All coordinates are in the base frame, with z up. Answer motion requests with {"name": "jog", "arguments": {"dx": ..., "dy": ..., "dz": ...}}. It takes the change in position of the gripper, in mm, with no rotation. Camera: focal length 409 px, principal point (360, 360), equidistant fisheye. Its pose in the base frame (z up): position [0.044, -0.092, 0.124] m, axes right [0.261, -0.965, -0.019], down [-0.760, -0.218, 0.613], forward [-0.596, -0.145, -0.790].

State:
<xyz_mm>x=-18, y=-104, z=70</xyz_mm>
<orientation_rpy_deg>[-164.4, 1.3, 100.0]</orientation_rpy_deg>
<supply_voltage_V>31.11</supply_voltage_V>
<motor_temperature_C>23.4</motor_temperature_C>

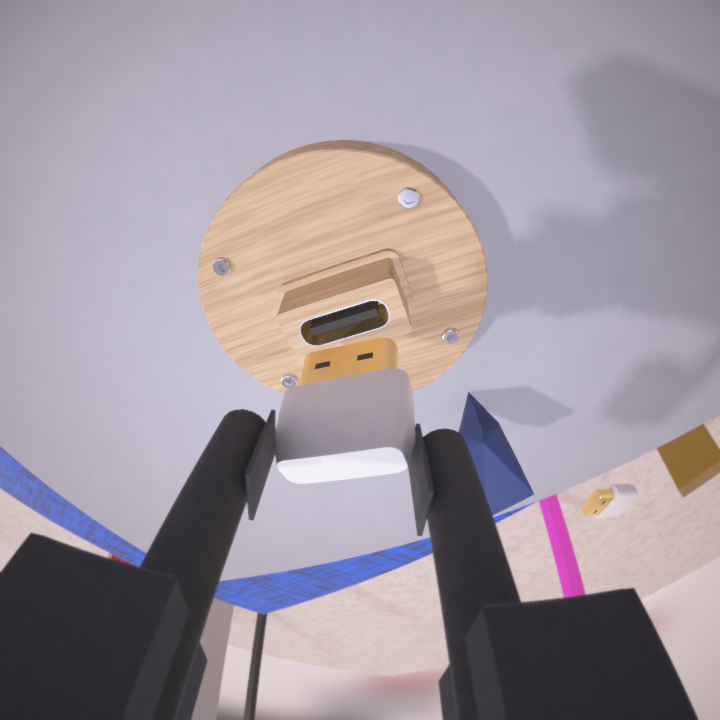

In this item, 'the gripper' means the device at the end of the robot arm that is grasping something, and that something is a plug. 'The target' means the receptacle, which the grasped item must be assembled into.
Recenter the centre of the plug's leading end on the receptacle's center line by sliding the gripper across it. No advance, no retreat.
{"name": "jog", "arguments": {"dx": 1, "dy": 3, "dz": 0}}
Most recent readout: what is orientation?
[-164.4, 1.3, 100.0]
